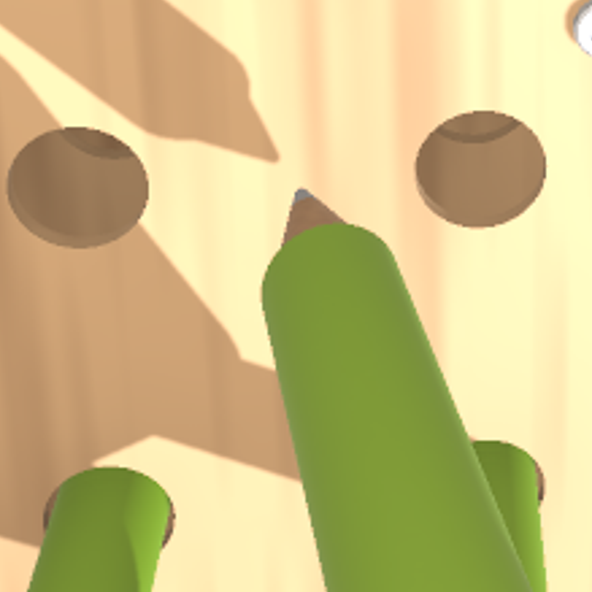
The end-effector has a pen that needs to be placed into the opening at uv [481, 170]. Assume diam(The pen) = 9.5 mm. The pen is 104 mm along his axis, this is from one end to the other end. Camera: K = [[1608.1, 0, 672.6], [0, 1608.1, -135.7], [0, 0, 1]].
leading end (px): [301, 193]
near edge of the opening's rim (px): [484, 110]
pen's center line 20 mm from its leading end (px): [338, 312]
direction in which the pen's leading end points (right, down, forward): [-0.34, -0.21, 0.92]
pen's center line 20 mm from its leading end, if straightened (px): [279, 341]
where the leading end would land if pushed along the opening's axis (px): [304, 170]

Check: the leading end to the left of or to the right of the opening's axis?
left

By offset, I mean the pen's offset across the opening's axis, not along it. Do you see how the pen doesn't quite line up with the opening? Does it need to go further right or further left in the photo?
It needs to go further right.

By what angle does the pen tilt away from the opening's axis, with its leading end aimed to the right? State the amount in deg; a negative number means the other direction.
-11

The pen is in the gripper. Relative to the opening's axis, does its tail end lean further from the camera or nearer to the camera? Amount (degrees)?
nearer, 6°

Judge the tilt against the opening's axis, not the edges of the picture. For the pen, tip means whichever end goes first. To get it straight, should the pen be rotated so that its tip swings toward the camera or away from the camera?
Toward the camera
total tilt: 12°
